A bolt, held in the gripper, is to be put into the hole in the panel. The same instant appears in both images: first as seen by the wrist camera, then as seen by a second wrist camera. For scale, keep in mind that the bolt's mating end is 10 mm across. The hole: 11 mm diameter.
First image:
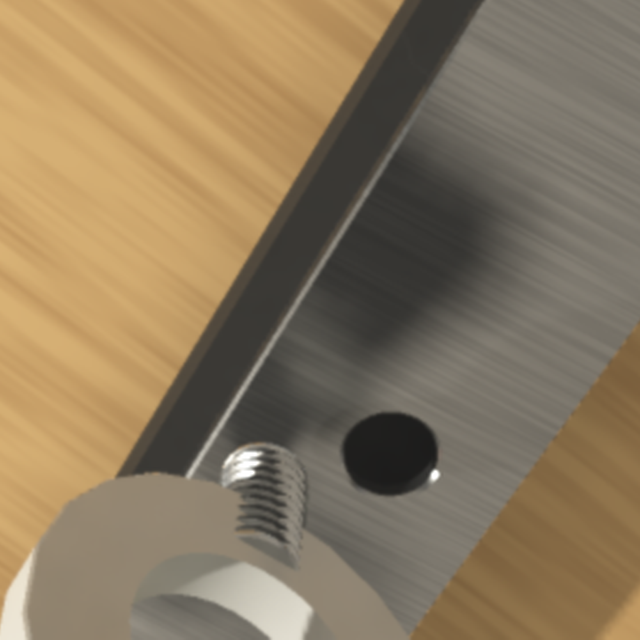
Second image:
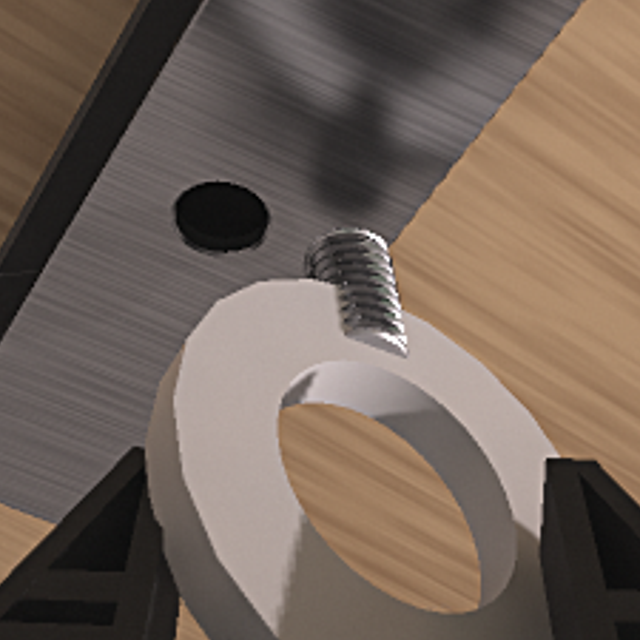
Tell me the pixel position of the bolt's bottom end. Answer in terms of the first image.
[265, 478]
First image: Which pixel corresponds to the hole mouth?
[390, 457]
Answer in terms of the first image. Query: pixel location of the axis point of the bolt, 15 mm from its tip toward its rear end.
[251, 572]
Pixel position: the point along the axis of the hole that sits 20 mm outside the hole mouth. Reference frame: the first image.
[414, 570]
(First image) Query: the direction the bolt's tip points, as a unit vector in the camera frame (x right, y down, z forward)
[0.17, -0.32, 0.93]
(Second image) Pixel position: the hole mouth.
[220, 220]
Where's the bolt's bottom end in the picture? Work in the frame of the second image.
[346, 259]
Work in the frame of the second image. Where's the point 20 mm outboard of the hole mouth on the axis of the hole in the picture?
[201, 364]
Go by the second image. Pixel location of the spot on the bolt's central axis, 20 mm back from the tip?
[368, 407]
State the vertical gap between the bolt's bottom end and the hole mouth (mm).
5.3 mm
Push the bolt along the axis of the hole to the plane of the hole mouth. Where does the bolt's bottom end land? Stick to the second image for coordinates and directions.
[346, 224]
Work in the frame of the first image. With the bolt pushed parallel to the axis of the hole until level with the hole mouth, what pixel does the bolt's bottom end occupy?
[264, 451]
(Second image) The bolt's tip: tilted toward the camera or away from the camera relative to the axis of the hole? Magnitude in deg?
Away, 4°
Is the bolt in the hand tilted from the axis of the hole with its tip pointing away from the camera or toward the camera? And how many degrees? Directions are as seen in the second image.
Away, 4°
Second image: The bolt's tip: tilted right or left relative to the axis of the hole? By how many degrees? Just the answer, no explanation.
Left, 6°
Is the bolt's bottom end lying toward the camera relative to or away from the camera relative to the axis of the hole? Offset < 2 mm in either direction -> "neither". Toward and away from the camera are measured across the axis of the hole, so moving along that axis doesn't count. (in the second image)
neither
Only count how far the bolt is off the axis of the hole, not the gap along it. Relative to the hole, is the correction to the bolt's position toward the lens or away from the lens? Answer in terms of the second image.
Away from the lens
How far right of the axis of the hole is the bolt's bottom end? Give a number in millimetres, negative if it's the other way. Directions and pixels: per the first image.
-14.4
